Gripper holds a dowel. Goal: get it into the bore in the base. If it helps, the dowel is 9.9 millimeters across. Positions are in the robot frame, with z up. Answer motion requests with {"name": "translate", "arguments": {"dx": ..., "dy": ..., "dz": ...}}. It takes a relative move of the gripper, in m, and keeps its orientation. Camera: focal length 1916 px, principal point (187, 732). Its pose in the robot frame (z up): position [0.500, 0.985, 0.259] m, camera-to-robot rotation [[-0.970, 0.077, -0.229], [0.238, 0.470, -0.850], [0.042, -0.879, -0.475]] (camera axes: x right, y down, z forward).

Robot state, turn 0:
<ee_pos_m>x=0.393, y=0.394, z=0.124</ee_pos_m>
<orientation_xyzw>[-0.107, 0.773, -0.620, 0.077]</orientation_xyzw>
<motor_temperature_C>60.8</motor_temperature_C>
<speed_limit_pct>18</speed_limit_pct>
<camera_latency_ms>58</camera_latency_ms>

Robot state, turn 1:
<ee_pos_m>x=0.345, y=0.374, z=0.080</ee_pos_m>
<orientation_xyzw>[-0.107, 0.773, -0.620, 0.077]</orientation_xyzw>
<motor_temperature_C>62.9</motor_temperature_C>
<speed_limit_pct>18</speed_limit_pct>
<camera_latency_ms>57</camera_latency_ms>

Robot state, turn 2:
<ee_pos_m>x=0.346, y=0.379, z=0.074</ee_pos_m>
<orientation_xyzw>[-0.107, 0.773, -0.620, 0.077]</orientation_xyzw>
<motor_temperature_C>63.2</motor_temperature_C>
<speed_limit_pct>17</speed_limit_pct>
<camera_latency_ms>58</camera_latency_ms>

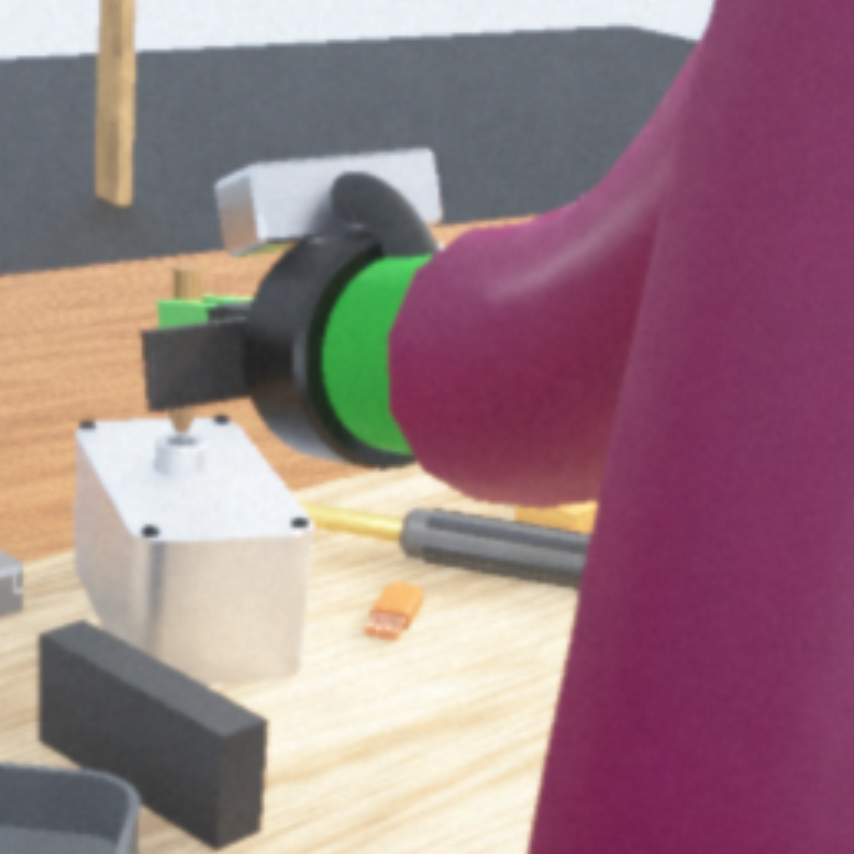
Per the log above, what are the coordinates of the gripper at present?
x=0.346, y=0.379, z=0.074
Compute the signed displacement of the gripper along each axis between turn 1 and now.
x=0.001, y=0.005, z=-0.006
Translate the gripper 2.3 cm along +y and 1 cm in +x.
{"name": "translate", "arguments": {"dx": 0.010, "dy": 0.023, "dz": 0.000}}
